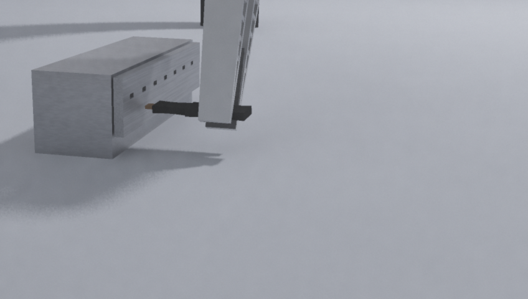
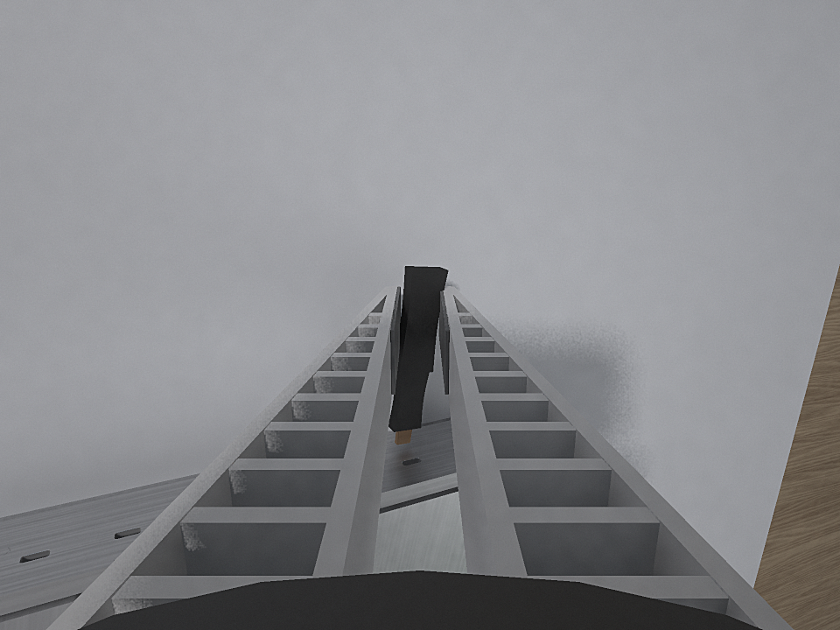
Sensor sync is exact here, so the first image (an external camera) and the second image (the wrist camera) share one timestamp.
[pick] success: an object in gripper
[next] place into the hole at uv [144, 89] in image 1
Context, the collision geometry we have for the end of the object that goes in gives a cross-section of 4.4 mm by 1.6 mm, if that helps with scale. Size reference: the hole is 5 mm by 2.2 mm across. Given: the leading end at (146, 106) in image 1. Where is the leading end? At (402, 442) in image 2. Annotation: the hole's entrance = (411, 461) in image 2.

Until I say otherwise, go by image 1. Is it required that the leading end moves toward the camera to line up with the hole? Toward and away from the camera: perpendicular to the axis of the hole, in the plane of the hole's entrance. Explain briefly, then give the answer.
Image 1: leading end at (146, 106), hole at (144, 89)
Image 2: leading end at (402, 442), hole at (411, 461)
Let g be the gap along the axis, d the offset away from image 1's camera, and s the offset downward in image 1
s ≈ 7.6 mm
In image 1 it looks 1.7 mm out along the axis: 0.95 g + 0.31 d = 1.7
In image 2 it looks -2.5 mm across the axis (right is positive): -0.98 d - 0.21 s = -2.5
Solving: g = 1.5 mm, d = 0.9 mm
So: Yes

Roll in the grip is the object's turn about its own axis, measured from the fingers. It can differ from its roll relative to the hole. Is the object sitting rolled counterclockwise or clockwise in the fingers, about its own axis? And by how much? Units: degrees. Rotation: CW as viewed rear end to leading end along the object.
Counterclockwise, 32°

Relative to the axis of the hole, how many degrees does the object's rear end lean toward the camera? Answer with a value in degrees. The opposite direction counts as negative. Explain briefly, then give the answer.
If it were straight, the object would be seen about 72° from end-on
It's seen about 64° from end-on
Its rear end leans 72 - 64 = 8° toward the camera, so its leading end points away from the camera
So: 8

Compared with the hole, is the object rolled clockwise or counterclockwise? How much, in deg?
Counterclockwise, 6°
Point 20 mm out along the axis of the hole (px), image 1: (186, 91)
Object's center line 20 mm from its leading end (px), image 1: (187, 109)
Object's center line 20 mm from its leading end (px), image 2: (411, 374)
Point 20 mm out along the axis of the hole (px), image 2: (411, 391)
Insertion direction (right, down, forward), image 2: [0.00, 0.96, 0.28]
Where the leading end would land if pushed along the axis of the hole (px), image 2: (402, 447)
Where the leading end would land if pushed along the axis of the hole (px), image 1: (143, 105)

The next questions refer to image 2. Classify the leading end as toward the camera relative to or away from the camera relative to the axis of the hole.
Away

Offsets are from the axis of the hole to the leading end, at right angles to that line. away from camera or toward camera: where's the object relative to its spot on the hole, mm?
away from camera, 7.3 mm

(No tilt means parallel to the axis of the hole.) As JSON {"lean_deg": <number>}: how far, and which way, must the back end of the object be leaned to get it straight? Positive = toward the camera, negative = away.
{"lean_deg": 2}

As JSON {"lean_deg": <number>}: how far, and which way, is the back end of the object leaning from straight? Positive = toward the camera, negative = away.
{"lean_deg": -2}
